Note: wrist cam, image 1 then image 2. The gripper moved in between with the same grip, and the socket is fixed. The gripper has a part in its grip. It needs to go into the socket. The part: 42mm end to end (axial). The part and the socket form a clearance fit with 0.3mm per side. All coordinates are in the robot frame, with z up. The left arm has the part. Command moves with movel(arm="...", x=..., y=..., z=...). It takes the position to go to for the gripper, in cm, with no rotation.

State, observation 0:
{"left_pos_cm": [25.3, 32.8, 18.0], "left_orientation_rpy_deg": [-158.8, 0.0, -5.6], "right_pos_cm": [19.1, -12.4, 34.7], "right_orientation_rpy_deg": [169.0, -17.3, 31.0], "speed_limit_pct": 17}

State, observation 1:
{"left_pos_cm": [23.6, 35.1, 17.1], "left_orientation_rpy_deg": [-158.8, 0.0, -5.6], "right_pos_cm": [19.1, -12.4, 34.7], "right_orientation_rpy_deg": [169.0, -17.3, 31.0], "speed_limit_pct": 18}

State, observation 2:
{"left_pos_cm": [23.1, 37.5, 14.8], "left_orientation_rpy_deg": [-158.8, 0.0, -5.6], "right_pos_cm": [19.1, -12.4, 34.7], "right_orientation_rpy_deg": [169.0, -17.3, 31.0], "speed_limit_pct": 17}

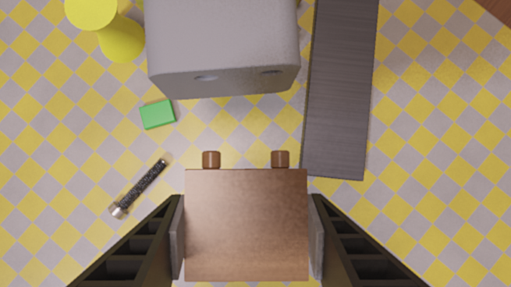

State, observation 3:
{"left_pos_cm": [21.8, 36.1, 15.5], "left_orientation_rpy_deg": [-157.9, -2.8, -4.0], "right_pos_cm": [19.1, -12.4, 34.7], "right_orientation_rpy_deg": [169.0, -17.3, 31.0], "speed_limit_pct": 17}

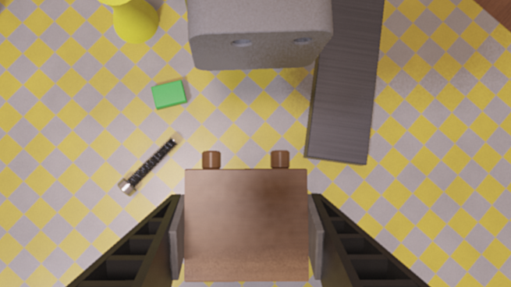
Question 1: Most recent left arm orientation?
[-157.9, -2.8, -4.0]
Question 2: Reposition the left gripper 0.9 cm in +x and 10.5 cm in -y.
movel(arm="left", x=22.7, y=25.6, z=15.5)
